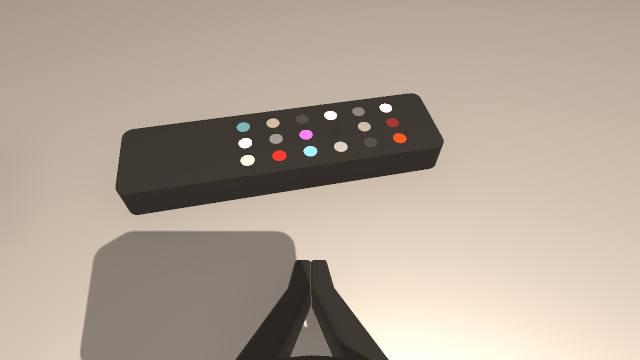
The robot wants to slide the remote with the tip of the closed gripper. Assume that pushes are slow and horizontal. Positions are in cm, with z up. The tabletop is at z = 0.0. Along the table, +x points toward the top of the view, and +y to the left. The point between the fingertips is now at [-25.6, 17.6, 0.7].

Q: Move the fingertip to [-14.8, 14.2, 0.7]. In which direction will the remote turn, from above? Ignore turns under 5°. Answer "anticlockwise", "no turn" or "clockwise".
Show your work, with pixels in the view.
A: The push goes from [310, 270] to [369, 106].
In the view, it goes mostly up.
The center of mass is at [284, 149].
The push's line passes right of the center of mass.
Pushing up, right of the center of mass, turns it counterclockwise.
Answer: anticlockwise

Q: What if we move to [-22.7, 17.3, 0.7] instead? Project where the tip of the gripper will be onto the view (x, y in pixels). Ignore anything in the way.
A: [318, 215]

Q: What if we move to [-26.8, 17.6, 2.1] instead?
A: [310, 281]
